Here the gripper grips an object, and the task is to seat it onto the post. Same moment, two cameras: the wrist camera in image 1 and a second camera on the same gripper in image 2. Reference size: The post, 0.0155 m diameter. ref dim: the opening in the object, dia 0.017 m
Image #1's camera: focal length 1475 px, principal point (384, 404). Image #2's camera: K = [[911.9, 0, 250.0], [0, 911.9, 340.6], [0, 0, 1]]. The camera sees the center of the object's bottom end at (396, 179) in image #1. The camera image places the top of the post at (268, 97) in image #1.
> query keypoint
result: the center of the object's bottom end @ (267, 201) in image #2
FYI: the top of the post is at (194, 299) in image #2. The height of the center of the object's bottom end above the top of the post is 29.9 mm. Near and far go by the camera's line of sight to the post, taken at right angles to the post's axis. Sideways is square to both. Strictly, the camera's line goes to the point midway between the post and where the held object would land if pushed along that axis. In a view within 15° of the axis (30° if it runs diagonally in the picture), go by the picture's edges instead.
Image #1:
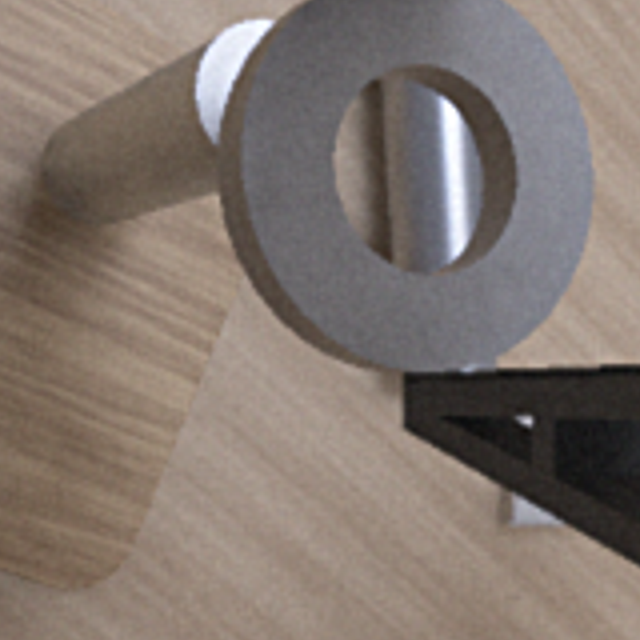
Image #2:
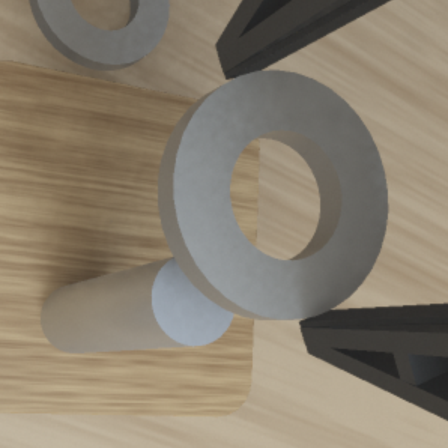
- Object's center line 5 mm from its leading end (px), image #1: (426, 170)
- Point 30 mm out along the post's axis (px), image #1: (406, 39)
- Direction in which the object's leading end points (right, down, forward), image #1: [-0.48, 0.00, 0.88]
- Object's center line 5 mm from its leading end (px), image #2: (286, 196)
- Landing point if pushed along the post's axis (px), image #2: (176, 231)
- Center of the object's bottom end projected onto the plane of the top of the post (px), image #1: (261, 212)
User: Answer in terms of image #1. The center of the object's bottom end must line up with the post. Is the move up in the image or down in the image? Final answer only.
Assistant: Up
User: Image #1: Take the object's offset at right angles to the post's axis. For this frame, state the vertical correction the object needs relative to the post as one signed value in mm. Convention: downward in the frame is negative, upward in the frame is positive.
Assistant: +10.6 mm
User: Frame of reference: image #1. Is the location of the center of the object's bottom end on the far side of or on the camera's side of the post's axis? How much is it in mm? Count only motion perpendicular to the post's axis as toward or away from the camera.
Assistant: 4.8 mm to the camera's side
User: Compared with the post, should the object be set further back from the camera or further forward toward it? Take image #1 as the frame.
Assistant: Further back
